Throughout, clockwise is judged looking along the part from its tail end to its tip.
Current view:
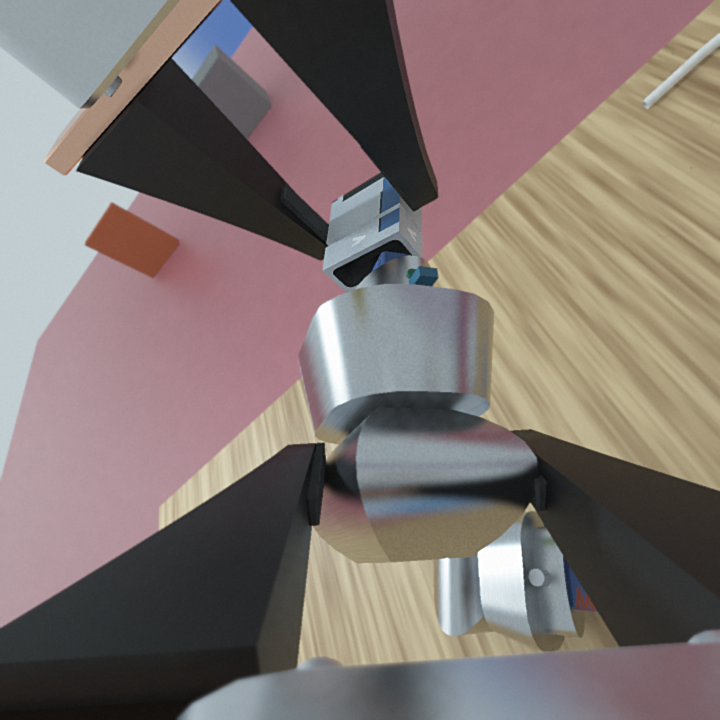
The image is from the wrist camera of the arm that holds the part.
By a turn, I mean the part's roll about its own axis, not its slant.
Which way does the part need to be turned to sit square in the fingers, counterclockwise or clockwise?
Counterclockwise
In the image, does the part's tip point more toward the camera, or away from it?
Away
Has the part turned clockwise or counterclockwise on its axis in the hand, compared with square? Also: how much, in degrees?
Clockwise, 17°
